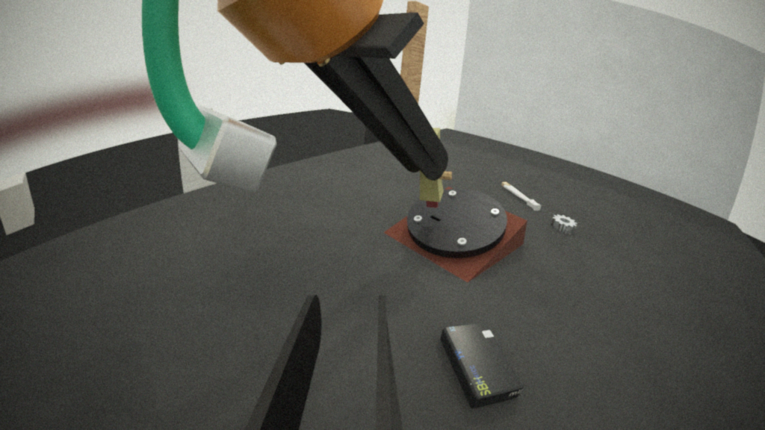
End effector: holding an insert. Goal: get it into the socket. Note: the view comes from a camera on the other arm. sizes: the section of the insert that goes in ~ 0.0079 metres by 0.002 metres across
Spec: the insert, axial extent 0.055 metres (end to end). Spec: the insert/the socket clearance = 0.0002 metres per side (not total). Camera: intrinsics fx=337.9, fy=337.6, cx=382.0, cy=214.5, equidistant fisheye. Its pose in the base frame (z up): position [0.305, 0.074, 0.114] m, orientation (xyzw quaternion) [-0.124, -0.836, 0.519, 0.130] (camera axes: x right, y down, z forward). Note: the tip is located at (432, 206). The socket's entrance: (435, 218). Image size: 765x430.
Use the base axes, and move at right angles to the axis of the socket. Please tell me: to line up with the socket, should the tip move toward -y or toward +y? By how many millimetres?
2.9 mm +y
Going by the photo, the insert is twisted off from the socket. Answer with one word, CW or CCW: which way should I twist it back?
CW
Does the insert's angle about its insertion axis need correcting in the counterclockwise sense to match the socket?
No.
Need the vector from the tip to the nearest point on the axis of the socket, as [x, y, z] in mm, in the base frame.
[-0.4, 2.9, -0.2]
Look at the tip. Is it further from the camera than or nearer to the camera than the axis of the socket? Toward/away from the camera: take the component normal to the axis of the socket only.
Further
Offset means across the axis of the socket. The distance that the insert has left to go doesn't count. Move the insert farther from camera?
No
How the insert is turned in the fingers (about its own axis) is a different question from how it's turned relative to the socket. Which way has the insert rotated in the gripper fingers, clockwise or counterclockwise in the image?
Counterclockwise
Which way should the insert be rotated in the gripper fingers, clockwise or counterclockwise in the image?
Clockwise
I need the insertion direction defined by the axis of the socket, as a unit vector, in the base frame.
[-0.27, -0.11, -0.96]
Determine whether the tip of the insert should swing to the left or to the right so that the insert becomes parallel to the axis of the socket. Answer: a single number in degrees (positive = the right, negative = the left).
0
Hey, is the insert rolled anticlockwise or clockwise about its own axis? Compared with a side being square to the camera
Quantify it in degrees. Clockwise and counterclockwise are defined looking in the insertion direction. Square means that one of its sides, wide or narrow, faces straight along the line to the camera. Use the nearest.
Can't tell exactly from this view: somewhere between 41° clockwise and 8° clockwise. I'd look again from closer, or from another side.
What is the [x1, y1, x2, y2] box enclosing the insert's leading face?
[426, 205, 438, 208]
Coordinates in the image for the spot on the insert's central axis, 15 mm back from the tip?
(431, 188)
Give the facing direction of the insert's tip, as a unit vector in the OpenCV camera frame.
[0.13, 0.79, 0.60]
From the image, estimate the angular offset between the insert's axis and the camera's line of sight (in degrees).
54
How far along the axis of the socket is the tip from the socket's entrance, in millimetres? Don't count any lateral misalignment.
8.1 mm
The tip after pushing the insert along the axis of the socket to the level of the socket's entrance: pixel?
(432, 216)
